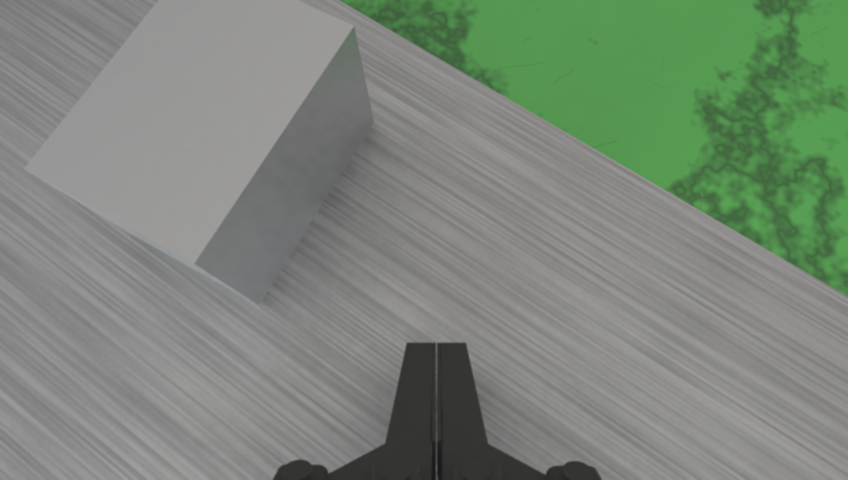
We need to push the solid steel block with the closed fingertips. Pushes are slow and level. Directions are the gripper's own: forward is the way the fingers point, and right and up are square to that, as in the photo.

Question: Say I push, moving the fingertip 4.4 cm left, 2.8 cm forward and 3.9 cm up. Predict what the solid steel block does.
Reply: It slides along with almost no turn.

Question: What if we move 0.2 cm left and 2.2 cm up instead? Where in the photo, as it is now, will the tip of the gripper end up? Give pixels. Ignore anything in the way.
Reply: (426, 282)

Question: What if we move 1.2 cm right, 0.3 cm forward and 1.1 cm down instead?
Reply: (484, 405)

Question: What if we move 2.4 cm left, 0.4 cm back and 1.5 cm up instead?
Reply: (325, 320)

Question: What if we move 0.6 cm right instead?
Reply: (463, 372)
